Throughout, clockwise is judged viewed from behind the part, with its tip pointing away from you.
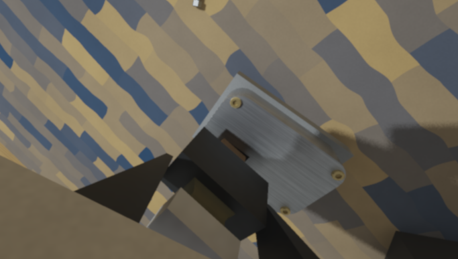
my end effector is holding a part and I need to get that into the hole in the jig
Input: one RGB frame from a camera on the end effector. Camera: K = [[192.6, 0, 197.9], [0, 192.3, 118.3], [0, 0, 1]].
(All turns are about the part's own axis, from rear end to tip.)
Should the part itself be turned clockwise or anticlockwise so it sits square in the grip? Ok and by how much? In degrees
Anticlockwise, 10.4°

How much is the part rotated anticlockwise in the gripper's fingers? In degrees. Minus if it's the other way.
-10.4

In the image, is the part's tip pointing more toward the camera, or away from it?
Away
